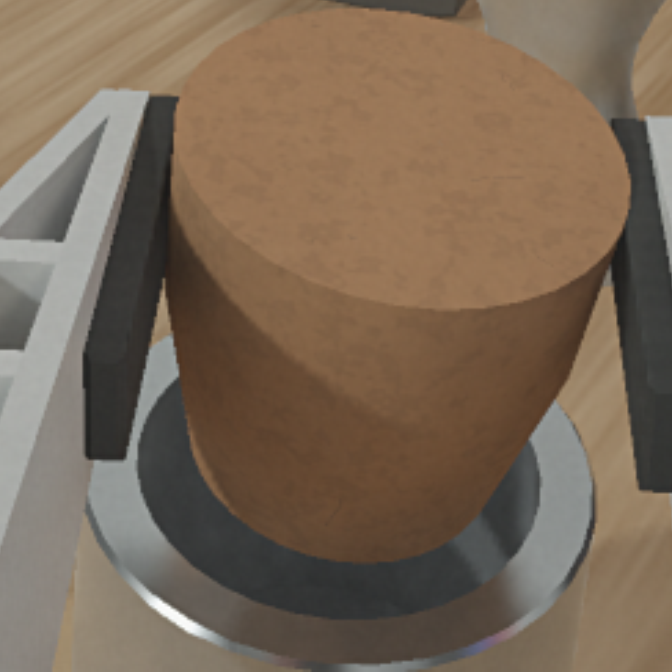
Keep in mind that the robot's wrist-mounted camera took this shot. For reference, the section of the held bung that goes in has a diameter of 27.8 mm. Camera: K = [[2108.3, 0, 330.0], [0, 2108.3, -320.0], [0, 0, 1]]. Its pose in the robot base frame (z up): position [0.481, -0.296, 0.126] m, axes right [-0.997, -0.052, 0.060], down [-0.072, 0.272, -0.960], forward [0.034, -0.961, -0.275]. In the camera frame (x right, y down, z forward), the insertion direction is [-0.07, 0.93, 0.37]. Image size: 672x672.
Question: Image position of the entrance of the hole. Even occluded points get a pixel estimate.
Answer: (339,461)
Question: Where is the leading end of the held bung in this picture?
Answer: (343,435)
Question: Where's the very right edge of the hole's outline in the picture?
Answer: (540,483)
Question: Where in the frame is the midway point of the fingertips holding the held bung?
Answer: (394,151)
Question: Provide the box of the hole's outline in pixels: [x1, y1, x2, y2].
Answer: [137, 328, 539, 619]
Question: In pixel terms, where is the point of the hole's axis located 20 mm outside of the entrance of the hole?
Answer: (361,222)
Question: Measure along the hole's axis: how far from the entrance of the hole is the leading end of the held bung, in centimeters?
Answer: 0.2 cm
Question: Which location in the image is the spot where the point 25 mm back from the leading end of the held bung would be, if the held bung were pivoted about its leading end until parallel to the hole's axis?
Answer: (372,128)
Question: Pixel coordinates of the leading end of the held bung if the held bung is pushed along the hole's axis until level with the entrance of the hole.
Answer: (340,462)
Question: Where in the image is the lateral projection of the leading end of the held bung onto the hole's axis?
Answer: (341,433)
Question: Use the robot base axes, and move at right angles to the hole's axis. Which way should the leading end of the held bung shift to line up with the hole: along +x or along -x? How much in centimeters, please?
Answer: 0.0 cm
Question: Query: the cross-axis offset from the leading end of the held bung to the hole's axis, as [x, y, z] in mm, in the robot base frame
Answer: [0.1, -0.1, 0.0]
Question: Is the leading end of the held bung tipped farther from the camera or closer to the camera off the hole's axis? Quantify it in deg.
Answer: Farther, 4°
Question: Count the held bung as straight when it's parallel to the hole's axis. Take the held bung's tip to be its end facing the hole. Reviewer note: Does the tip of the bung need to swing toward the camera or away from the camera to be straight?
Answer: The tip needs to swing 4° toward the camera.
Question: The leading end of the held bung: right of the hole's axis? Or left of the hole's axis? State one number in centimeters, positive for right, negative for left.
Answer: 0.0
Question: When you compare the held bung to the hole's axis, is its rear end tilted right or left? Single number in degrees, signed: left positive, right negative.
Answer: -5
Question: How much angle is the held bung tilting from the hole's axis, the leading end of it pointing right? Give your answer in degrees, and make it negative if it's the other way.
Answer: -5
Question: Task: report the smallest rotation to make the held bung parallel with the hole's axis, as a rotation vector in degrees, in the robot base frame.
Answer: [4, 5, 0]
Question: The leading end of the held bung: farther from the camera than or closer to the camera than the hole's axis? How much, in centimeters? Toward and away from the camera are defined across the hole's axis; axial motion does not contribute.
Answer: 0.0 cm
